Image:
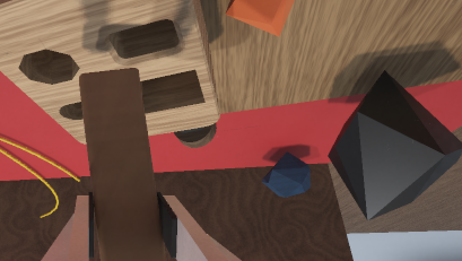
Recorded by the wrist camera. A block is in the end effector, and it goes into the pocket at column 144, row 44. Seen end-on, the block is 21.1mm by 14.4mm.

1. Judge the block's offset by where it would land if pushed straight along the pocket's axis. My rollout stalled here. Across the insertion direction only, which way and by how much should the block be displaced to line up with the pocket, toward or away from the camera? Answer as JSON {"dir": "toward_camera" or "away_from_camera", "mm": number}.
{"dir": "away_from_camera", "mm": 3}

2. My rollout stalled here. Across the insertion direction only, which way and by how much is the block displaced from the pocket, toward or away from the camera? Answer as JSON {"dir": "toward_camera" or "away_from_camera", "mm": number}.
{"dir": "toward_camera", "mm": 3}

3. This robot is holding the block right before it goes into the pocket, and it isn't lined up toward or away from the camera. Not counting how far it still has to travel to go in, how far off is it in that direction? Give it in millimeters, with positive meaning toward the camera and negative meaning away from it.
+3 mm

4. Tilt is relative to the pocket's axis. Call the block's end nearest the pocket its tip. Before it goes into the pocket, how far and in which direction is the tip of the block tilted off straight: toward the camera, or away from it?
16° toward the camera

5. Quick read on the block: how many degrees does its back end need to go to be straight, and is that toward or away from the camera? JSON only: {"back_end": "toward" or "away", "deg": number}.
{"back_end": "toward", "deg": 16}

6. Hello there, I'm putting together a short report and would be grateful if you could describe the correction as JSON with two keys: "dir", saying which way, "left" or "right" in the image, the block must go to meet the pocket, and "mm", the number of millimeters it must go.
{"dir": "right", "mm": 14}

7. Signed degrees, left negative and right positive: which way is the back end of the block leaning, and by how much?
+5°

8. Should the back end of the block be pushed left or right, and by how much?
Left, 5°
